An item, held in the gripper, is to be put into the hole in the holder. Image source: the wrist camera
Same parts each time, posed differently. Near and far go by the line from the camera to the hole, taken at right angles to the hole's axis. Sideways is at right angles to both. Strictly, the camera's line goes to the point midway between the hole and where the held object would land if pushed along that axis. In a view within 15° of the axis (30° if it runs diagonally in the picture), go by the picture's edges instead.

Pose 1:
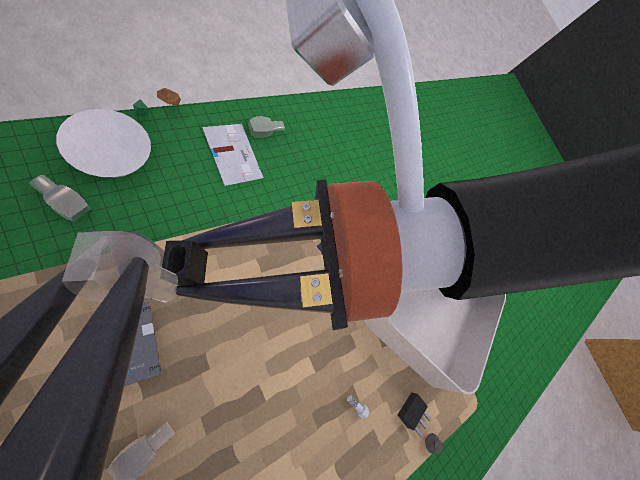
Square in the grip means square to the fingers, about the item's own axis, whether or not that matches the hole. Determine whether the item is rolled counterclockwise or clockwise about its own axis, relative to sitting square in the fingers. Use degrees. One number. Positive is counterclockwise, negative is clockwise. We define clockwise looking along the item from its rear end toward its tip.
0

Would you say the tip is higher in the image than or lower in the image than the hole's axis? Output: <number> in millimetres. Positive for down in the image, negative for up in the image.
14

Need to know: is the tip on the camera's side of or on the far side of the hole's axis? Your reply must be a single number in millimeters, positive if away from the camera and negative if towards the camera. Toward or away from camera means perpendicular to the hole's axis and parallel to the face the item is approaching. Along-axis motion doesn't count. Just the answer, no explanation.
-6
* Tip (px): (169, 287)
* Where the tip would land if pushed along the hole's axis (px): (171, 288)

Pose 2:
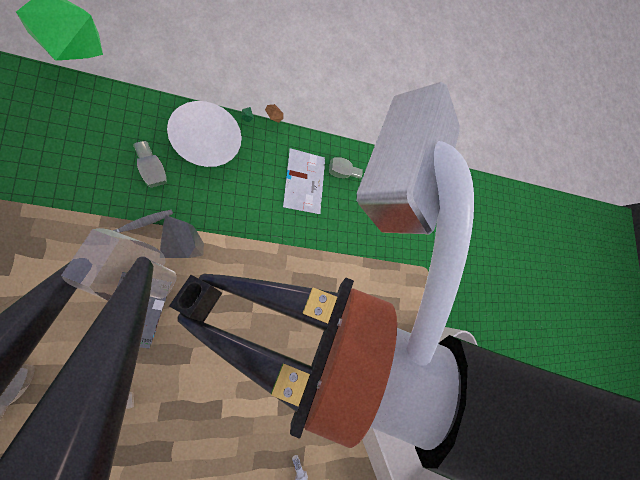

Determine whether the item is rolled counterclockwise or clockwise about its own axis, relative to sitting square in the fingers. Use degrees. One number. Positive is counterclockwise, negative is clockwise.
-21

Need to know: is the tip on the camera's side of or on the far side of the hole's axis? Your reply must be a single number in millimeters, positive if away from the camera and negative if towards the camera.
4
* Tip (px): (165, 284)
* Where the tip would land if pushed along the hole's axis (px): (183, 293)

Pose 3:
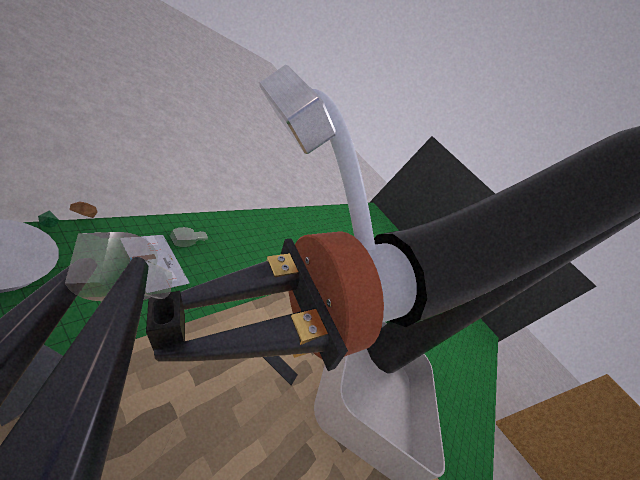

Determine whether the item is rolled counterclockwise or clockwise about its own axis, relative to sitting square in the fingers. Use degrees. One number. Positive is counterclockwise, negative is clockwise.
1

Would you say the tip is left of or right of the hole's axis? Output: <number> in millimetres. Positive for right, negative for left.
3

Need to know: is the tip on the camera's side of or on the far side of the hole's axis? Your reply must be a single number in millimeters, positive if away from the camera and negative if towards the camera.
12
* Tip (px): (163, 284)
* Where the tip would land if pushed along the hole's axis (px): (165, 289)

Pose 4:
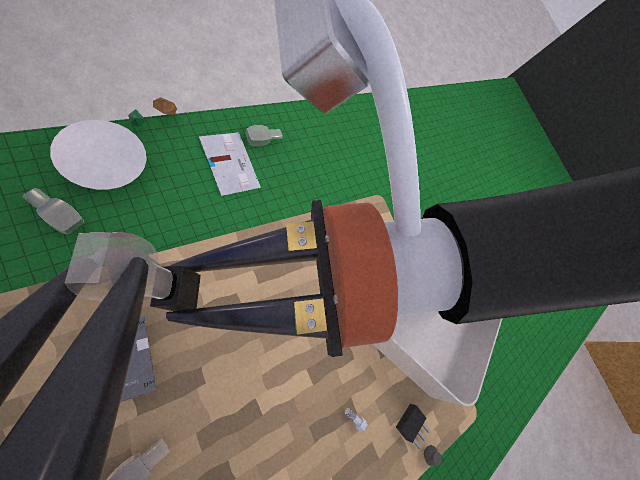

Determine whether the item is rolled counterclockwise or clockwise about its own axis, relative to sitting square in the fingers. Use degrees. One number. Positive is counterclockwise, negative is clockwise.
0

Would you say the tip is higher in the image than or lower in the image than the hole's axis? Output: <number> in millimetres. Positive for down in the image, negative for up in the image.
0

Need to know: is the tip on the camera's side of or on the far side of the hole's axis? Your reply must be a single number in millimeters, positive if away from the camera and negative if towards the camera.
0
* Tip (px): (163, 284)
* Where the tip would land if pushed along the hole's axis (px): (166, 285)

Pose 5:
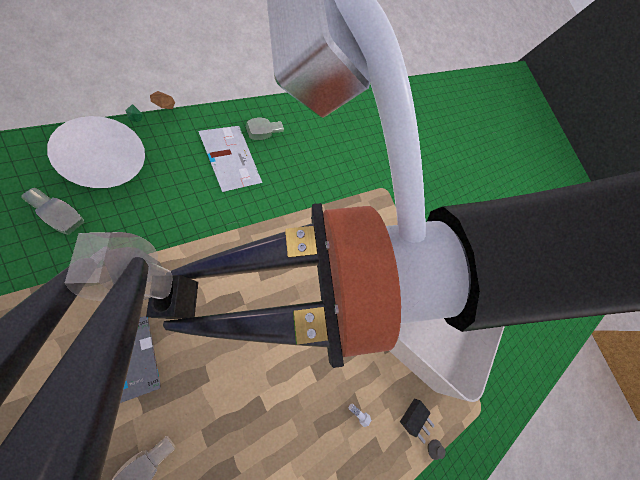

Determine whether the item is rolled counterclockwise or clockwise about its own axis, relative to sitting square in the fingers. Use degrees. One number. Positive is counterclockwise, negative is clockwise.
0

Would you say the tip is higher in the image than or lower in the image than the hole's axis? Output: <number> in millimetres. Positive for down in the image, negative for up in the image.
-5

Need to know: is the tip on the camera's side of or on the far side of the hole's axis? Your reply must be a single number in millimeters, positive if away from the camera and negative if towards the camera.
1
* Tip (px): (163, 284)
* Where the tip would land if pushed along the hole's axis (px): (164, 284)

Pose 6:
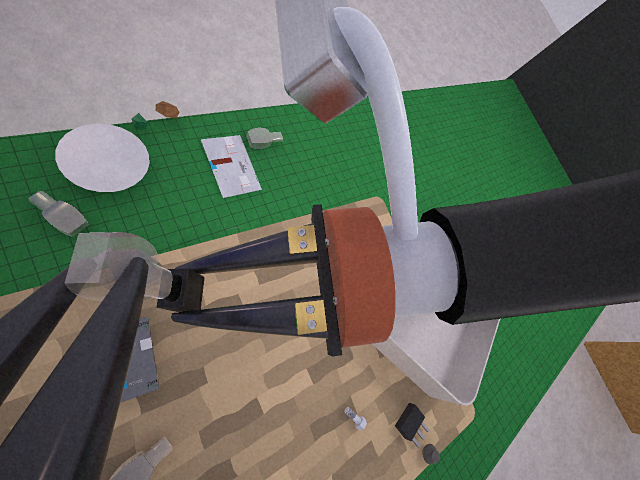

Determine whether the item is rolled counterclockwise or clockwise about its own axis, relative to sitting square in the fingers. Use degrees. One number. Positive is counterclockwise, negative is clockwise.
0

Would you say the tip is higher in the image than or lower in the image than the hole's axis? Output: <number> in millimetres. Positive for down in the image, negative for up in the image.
0

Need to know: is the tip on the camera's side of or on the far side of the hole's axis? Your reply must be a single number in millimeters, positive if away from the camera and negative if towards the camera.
0
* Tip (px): (163, 284)
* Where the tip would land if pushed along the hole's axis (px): (172, 287)

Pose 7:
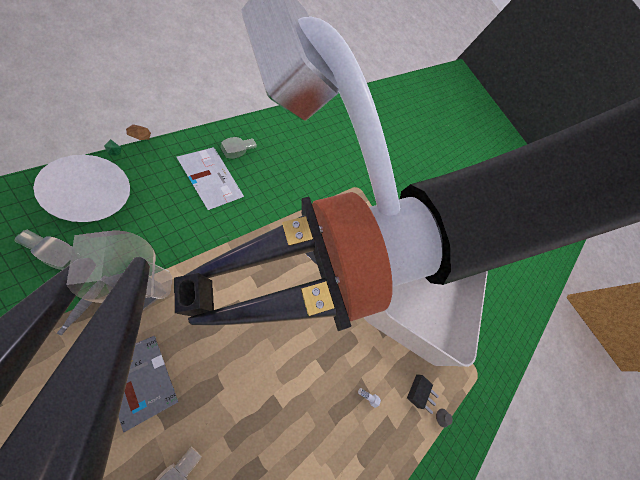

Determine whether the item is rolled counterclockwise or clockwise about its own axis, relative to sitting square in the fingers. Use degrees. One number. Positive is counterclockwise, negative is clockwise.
7

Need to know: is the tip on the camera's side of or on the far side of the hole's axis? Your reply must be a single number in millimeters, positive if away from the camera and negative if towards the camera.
2
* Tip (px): (163, 284)
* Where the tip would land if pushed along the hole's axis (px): (182, 291)

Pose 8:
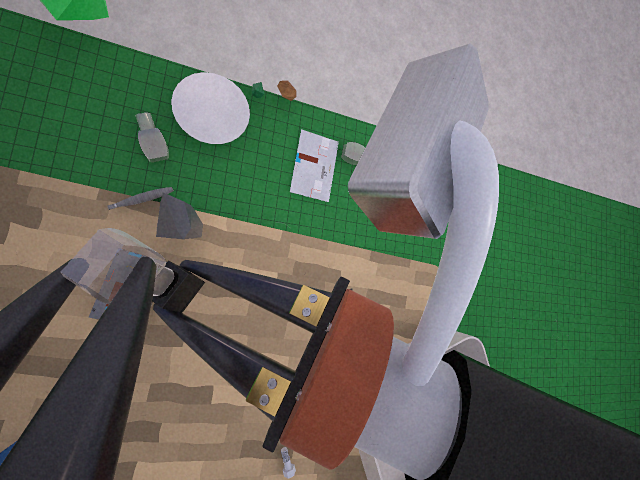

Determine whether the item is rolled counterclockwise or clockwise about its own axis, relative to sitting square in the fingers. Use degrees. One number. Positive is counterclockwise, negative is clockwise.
-32

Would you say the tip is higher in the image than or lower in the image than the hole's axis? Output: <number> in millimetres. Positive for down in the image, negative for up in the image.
0

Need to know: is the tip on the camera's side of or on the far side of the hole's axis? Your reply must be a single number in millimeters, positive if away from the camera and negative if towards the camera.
0
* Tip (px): (162, 282)
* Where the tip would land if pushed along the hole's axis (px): (165, 283)
